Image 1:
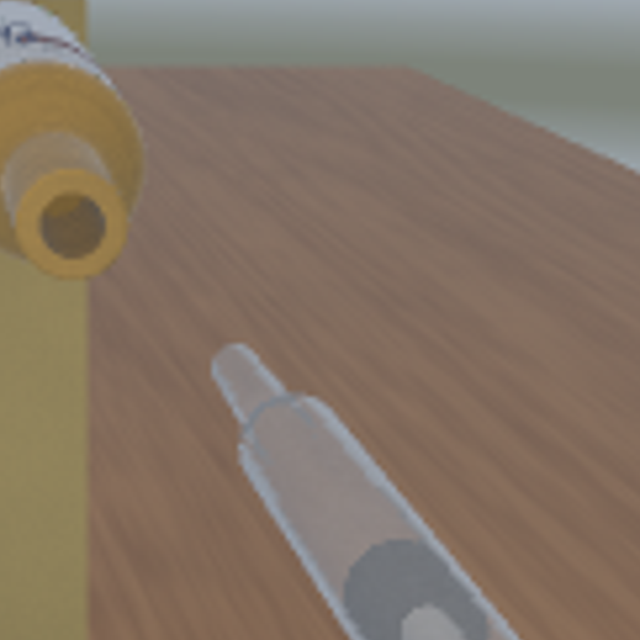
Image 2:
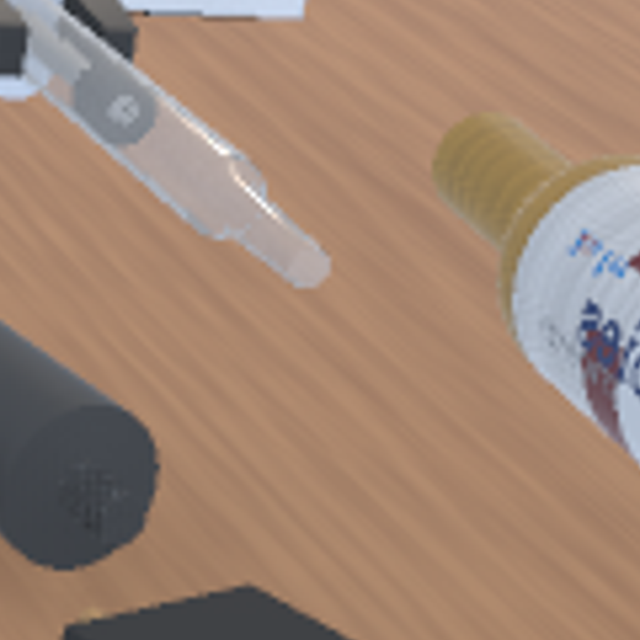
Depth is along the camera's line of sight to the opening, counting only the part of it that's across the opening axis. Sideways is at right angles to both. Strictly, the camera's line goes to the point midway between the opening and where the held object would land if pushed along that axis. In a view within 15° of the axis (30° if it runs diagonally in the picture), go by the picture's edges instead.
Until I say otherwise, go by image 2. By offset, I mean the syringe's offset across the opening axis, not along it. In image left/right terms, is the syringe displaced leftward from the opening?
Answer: Yes

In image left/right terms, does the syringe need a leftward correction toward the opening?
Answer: No

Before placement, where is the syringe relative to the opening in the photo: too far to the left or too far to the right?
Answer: It's too far to the left.

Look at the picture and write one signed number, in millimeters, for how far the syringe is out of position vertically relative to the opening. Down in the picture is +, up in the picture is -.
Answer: +10.3 mm

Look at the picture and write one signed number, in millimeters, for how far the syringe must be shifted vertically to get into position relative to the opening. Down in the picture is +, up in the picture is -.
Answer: -10.3 mm

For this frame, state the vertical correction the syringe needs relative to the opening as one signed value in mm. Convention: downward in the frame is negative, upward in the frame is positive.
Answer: +10.3 mm

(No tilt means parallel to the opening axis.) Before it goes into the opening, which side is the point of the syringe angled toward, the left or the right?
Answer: It's angled toward the right.

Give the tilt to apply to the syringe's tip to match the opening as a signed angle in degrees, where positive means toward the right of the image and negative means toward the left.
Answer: -3°

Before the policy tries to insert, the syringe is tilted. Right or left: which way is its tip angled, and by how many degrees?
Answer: Right, 3 degrees
